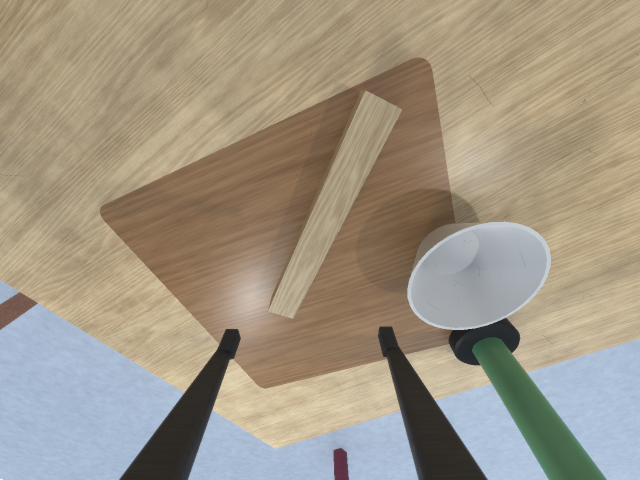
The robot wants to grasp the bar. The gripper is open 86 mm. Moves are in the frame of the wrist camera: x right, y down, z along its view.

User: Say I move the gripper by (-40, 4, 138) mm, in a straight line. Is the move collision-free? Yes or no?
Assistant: Yes

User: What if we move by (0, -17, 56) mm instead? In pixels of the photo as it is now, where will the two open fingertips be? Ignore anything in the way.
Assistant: (261, 288) and (361, 286)
